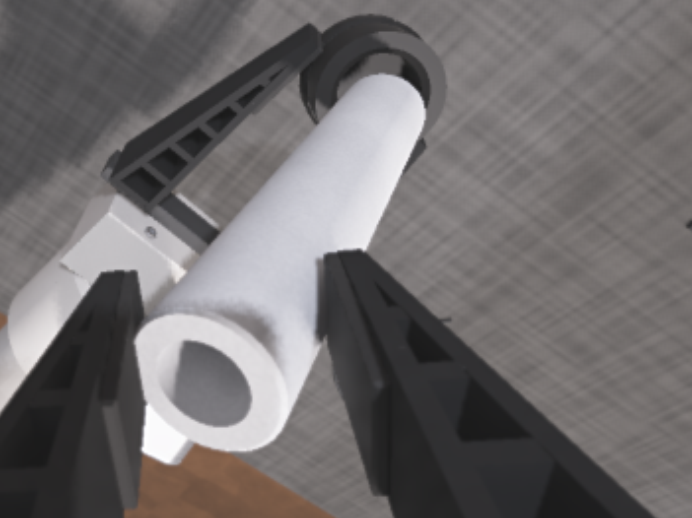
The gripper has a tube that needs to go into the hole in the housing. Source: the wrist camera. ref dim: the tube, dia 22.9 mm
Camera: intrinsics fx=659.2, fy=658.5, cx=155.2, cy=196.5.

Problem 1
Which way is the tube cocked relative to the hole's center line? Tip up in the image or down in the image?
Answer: up

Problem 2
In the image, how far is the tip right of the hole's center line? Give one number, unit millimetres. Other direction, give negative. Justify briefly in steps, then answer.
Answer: Tip at (381, 114), hole at (380, 96)
Gap along the axis ≈ 11.6 mm
Pushed straight in, it lands at (371, 103)
Its miss has a component of 8.6 px left
Scale that way ≈ 3.44 px/mm
Offset = 8.6 / 3.44 = 2.5 mm
Answer: -2.5

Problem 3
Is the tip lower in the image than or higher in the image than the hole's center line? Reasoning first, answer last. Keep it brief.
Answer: Tip at (381, 114), hole at (380, 96)
Gap along the axis ≈ 11.6 mm
Pushed straight in, it lands at (371, 103)
Its miss has a component of 6.8 px down in the image
Scale that way ≈ 3.33 px/mm
Offset = 6.8 / 3.33 = 2.0 mm
Answer: lower

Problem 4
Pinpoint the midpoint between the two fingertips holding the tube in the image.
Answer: (233, 307)

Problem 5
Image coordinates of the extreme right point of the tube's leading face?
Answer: (424, 120)

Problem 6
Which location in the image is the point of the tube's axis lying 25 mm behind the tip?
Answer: (361, 143)

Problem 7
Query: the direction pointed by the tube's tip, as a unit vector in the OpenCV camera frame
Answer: [0.46, -0.39, 0.79]

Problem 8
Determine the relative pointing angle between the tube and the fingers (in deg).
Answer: 25

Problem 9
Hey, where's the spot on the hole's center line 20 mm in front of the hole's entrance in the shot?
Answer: (399, 116)

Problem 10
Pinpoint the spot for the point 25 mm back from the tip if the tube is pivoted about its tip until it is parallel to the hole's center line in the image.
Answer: (407, 143)

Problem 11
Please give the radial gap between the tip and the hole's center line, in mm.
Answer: 3.2
